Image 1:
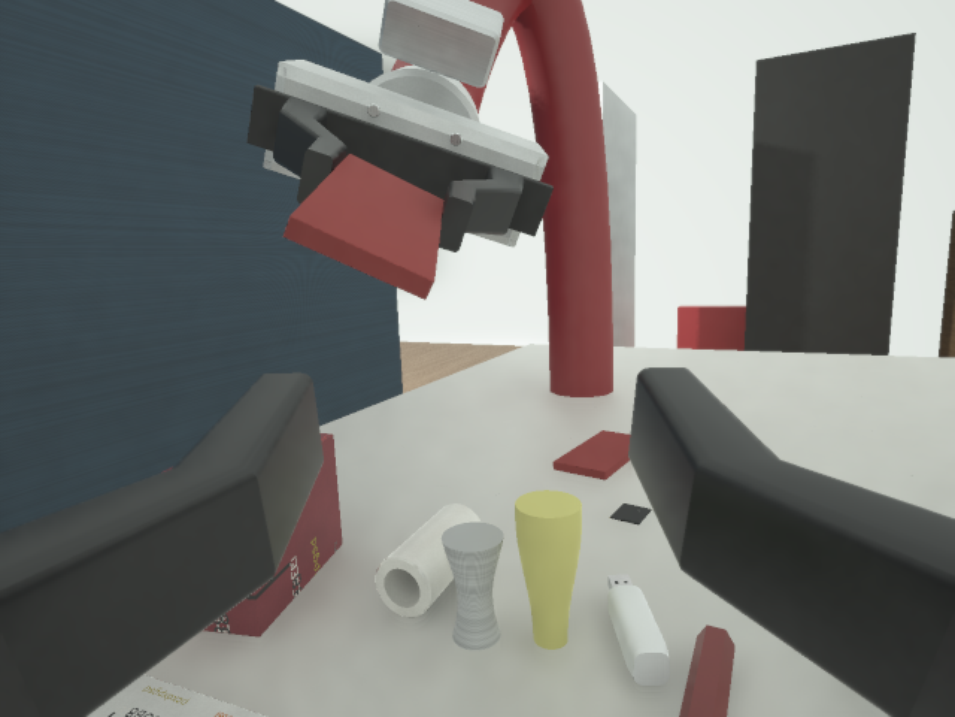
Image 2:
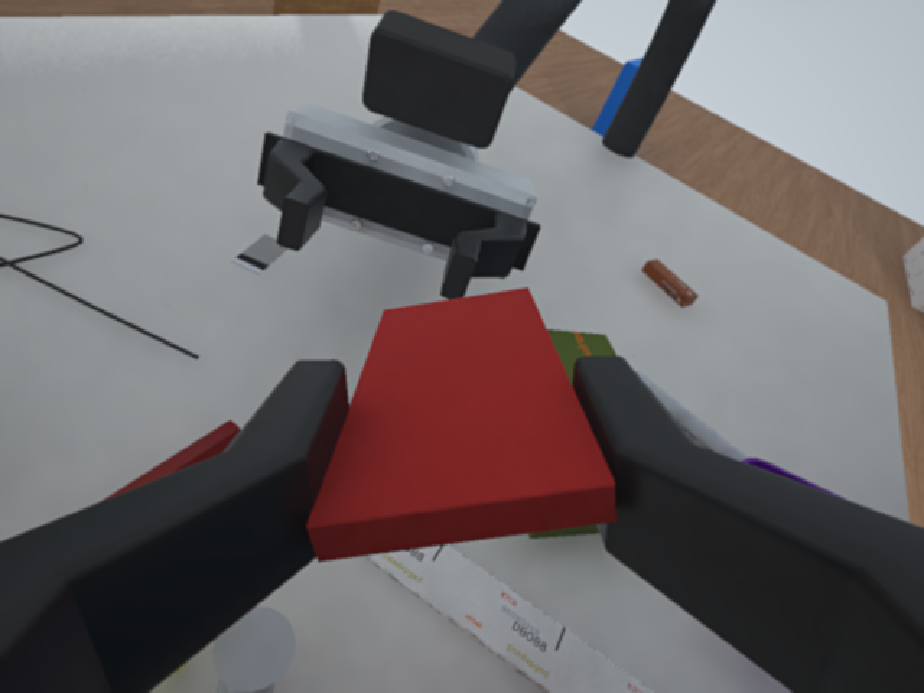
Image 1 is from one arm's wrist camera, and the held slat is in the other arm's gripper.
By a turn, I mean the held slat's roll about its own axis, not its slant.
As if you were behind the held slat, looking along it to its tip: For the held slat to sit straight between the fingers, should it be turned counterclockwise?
no

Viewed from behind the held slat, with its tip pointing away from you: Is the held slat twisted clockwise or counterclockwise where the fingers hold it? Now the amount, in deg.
counterclockwise, 8°

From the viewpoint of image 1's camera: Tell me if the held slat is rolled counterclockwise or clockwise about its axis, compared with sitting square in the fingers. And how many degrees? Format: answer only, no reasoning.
clockwise, 8°
